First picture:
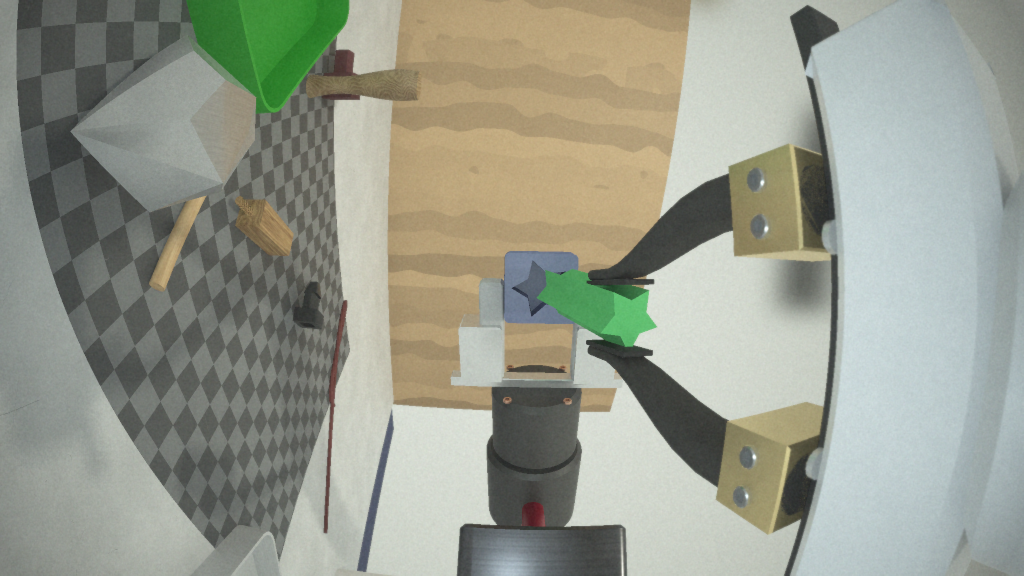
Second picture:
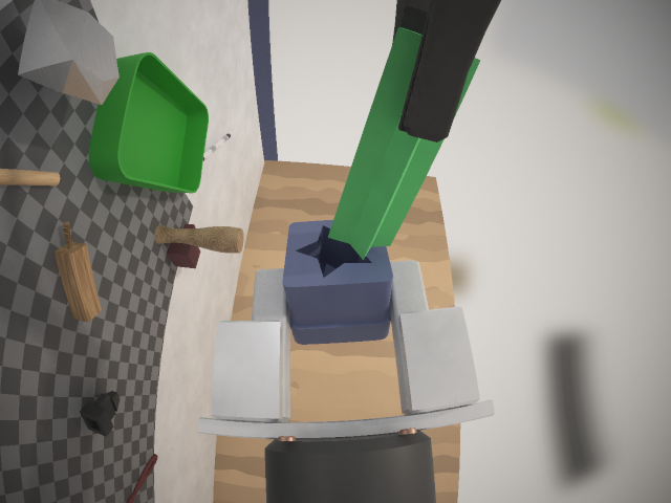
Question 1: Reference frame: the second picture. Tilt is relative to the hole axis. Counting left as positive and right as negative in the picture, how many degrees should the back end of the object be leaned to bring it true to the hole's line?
17°
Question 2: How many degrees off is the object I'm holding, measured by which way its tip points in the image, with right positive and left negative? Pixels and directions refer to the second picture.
-17°
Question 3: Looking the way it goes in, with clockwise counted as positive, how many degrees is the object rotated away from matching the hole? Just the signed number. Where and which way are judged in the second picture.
-20
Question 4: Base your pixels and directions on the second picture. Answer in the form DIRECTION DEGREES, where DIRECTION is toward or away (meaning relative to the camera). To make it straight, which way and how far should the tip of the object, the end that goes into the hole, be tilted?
toward 4
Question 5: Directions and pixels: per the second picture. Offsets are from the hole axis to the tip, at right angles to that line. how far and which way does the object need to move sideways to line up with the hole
8.4 mm left
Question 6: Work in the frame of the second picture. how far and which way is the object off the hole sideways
8.4 mm right
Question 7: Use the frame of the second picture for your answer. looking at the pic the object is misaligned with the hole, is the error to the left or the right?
to the right
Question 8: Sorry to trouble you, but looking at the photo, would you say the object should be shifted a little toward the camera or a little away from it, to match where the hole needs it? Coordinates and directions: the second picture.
toward
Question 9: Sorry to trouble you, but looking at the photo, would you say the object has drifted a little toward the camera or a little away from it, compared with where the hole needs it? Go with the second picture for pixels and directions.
away
